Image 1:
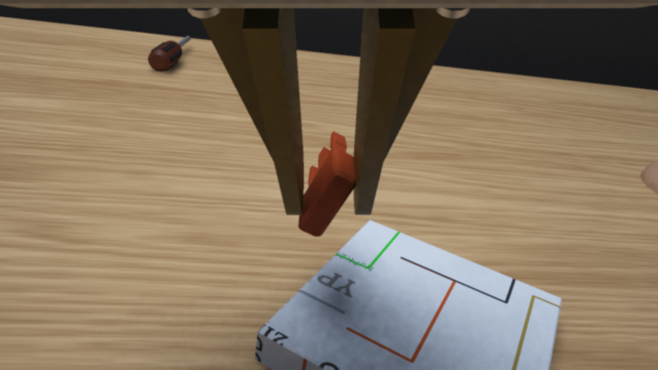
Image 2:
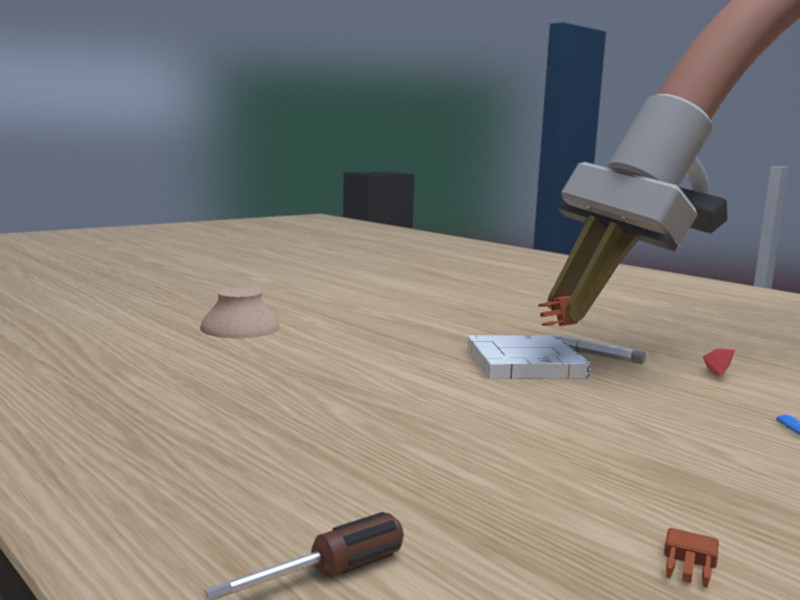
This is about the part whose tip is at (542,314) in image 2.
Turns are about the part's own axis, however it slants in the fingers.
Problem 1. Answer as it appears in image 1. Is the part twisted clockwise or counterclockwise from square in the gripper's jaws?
Clockwise

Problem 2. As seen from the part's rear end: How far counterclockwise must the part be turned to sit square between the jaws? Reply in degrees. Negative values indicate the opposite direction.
30
